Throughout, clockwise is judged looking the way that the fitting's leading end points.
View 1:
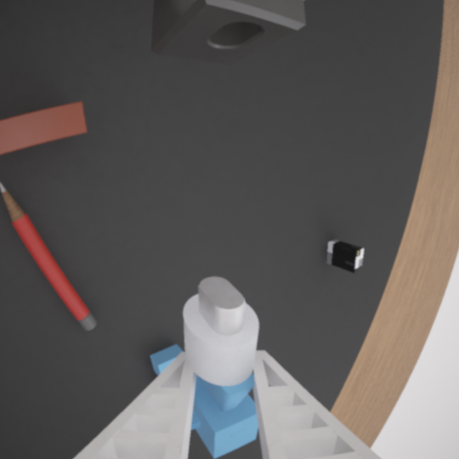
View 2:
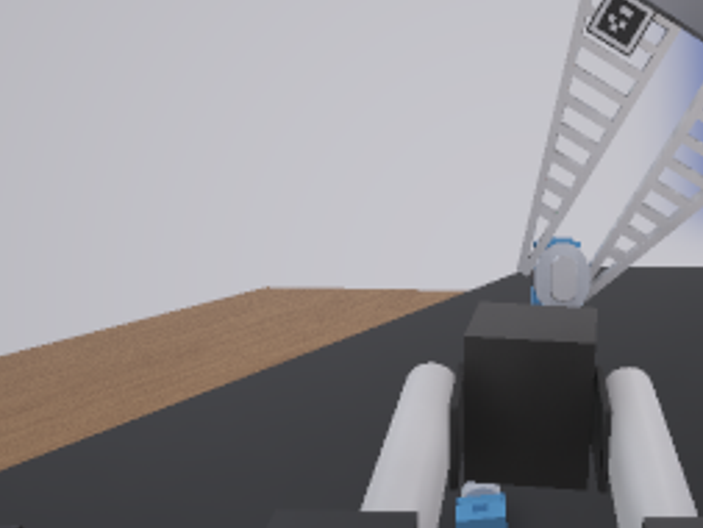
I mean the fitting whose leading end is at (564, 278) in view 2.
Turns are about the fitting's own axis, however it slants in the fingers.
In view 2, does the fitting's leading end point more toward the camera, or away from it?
toward
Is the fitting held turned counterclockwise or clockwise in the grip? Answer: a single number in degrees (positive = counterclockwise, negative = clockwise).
-29
